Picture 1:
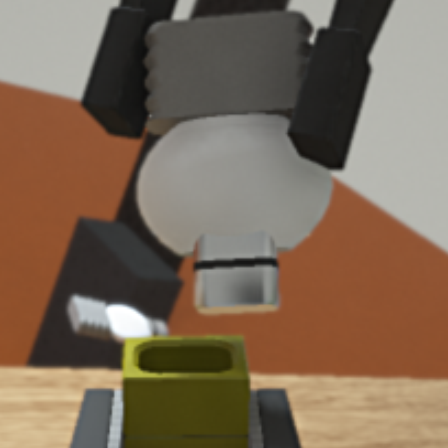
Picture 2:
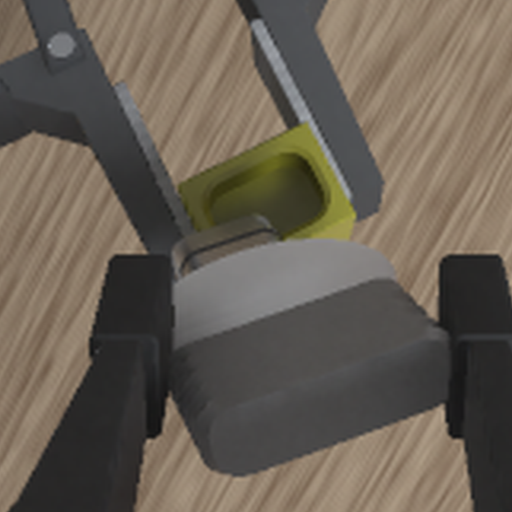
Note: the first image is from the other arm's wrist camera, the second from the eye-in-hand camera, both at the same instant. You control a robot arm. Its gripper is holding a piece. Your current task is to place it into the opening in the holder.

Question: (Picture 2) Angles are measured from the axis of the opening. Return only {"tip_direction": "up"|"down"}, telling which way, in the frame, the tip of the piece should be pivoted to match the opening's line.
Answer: {"tip_direction": "down"}
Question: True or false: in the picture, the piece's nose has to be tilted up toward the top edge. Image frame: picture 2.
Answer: False
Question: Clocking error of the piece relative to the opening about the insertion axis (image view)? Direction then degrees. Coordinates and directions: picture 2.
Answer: CW 8.3 deg
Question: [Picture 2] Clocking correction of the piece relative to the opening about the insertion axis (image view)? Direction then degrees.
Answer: CCW 8.3 deg
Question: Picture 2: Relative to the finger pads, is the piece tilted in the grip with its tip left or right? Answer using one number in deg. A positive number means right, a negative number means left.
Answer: -16.5
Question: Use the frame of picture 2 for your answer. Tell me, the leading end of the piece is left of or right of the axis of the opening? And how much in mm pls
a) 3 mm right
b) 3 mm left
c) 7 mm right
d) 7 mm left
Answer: d
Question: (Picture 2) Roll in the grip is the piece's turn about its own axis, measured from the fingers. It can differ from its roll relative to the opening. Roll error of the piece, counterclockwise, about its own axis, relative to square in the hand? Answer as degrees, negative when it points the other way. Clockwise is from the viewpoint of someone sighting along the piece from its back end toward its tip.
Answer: +14.0
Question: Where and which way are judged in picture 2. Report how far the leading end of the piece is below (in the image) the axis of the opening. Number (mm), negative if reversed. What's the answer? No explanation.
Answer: +10
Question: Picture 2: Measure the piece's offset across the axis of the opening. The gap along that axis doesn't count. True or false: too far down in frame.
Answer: True
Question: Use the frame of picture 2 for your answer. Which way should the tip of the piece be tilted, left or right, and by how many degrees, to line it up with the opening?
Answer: Right, 14.5 degrees
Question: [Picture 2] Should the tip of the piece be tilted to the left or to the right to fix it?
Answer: The tip should be tilted to the right.
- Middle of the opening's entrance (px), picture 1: (185, 355)
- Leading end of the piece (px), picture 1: (237, 309)
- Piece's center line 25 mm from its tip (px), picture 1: (233, 181)
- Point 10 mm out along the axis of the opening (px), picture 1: (185, 307)
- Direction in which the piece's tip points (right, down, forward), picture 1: [0.03, 0.99, -0.11]
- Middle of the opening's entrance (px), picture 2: (266, 199)
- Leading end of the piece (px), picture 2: (224, 254)
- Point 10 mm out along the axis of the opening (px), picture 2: (266, 186)
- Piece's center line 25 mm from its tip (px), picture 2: (266, 313)
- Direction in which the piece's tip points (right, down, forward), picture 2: [-0.20, -0.20, 0.96]
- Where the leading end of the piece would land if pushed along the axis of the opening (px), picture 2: (225, 261)
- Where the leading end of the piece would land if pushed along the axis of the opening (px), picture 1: (236, 340)
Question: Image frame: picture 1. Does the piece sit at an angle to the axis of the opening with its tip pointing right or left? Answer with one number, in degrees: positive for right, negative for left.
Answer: +2.5
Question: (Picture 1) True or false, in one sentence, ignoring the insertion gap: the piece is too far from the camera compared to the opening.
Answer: True, it is too far from the camera.
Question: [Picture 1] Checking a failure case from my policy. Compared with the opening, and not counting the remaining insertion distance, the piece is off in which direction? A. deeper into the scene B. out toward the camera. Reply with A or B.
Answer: A
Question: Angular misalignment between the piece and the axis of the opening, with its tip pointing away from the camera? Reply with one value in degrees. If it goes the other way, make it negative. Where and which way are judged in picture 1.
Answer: -32.6
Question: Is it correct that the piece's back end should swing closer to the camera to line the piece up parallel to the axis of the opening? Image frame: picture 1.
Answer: Yes
